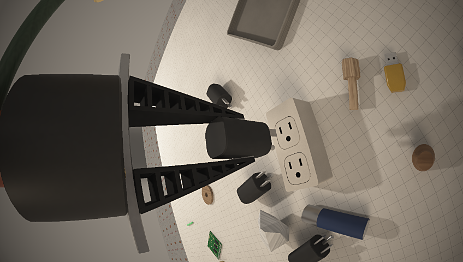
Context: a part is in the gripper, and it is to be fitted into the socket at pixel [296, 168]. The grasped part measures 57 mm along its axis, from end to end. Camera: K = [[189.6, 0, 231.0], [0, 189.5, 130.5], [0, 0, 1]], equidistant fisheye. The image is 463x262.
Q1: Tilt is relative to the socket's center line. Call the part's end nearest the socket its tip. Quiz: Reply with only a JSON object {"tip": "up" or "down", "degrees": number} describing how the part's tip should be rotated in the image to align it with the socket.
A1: {"tip": "up", "degrees": 4}
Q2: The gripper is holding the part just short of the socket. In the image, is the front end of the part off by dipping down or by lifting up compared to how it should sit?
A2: down
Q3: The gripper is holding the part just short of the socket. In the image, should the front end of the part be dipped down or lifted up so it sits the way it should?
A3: up
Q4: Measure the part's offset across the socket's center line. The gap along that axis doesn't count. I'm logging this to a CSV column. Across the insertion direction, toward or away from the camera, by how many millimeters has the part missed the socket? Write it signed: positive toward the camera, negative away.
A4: -3
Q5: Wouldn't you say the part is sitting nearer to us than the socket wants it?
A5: No
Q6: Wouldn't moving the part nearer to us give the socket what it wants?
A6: Yes
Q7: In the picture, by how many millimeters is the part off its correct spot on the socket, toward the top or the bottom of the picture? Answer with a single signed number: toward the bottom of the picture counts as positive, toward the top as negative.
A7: -28 mm
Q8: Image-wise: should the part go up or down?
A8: Down
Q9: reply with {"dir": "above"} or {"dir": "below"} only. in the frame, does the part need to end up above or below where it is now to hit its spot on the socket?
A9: {"dir": "below"}
